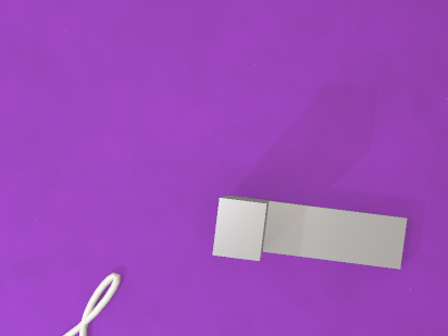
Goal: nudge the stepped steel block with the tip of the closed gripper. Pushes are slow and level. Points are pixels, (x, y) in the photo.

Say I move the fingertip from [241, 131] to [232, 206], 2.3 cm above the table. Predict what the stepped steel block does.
It slides, and turns counterclockwise by about 10° (seen from above).
